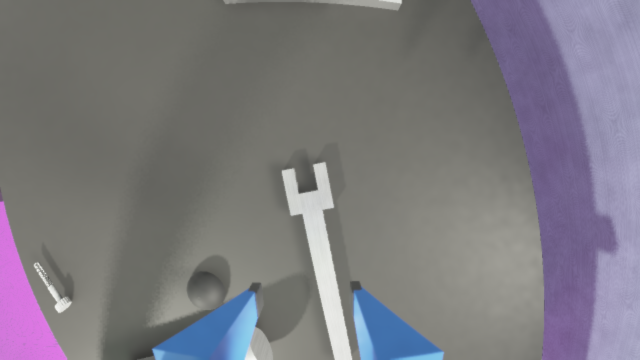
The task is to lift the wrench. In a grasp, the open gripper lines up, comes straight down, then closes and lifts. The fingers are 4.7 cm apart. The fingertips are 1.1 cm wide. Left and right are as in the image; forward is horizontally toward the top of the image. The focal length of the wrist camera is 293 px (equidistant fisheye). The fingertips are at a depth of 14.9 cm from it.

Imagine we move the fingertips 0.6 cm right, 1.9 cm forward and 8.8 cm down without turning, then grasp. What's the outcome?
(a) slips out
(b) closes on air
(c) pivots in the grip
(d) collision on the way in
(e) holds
e
